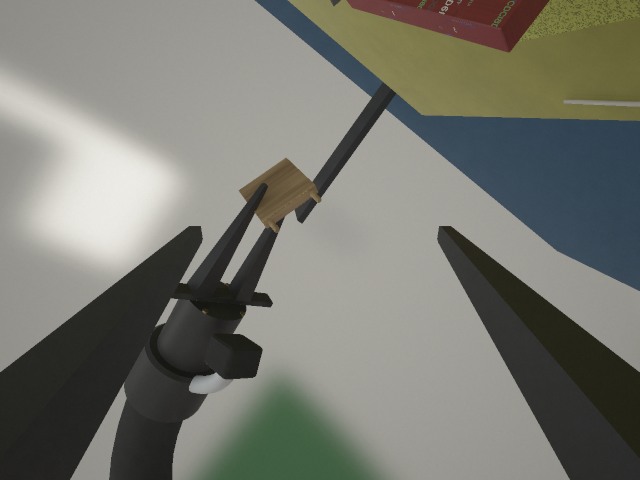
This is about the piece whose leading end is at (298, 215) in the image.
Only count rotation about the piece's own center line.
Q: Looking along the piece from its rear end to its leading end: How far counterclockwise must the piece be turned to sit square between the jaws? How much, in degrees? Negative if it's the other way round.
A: -32

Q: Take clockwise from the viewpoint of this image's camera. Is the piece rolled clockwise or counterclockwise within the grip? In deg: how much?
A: clockwise, 32°

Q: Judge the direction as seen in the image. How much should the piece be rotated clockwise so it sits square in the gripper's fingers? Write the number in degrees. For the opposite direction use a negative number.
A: -32
